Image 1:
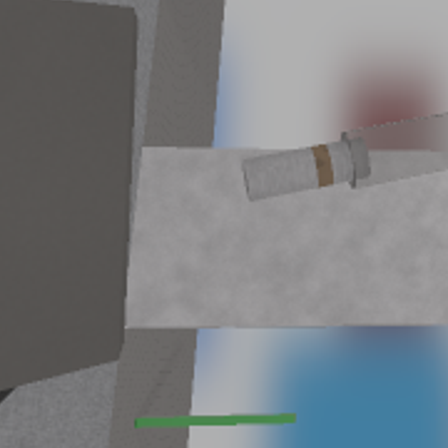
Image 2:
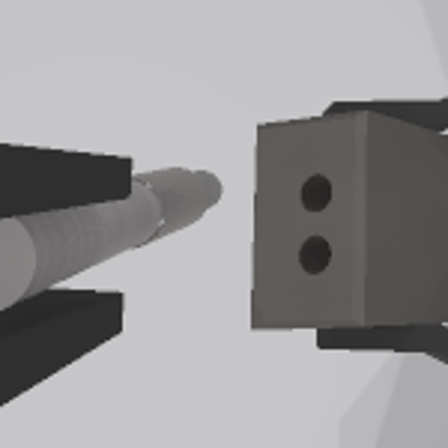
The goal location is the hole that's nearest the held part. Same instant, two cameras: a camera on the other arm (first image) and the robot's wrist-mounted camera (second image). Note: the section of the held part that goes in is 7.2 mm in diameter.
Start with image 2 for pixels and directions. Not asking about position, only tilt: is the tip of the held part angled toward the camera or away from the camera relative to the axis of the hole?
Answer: Away

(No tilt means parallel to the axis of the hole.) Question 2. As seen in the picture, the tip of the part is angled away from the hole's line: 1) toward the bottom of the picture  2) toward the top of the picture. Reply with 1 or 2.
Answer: 2

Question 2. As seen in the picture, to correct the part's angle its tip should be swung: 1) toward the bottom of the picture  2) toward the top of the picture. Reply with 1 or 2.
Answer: 1

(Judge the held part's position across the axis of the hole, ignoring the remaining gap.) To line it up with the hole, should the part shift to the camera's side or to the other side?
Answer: the camera's side

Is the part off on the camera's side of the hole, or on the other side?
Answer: the other side
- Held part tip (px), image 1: [245, 180]
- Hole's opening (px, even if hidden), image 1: [92, 212]
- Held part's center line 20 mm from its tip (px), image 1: [361, 157]
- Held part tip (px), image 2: [201, 189]
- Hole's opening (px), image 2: [316, 193]
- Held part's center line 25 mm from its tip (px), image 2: [163, 201]
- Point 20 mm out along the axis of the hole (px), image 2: [247, 182]
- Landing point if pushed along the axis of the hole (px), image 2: [303, 204]
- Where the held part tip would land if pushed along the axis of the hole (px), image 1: [81, 194]

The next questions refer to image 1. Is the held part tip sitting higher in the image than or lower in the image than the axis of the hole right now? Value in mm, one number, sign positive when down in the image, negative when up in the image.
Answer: -2.6
